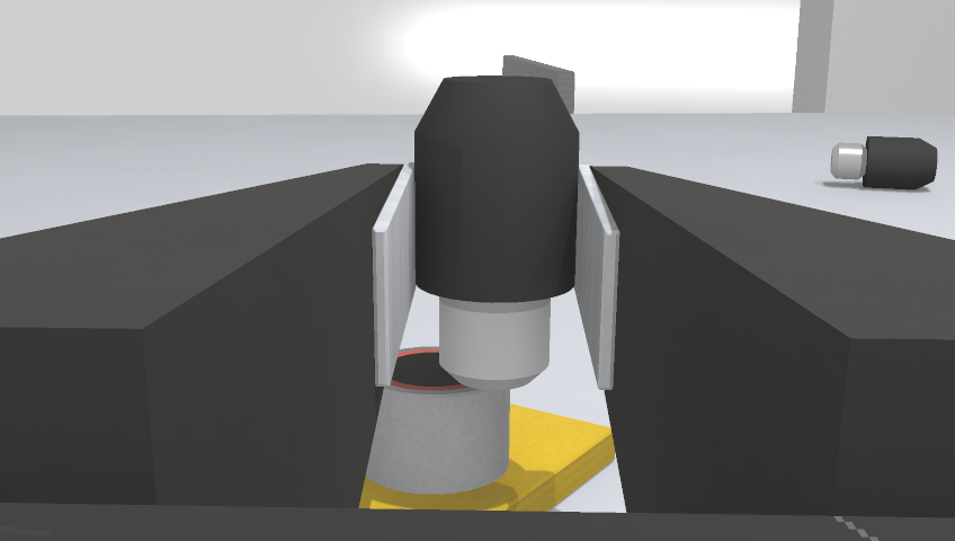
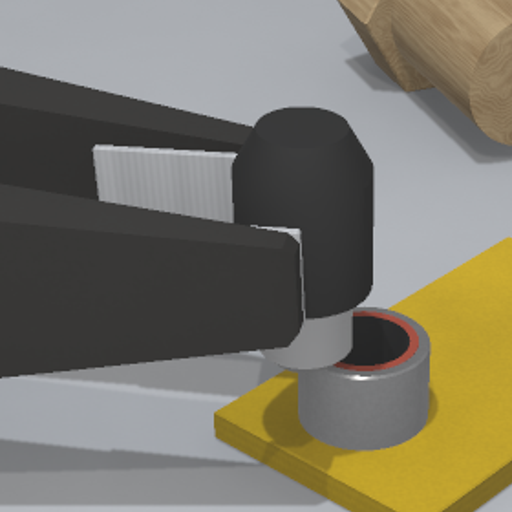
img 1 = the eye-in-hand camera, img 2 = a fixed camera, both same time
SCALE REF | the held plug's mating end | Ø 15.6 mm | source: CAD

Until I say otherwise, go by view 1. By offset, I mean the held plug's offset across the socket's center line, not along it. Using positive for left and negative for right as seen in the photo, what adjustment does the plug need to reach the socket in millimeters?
+8.7 mm

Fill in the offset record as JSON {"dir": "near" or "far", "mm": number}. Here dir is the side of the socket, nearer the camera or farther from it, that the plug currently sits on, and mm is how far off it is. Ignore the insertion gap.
{"dir": "near", "mm": 8.7}

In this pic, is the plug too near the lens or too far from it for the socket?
Too near
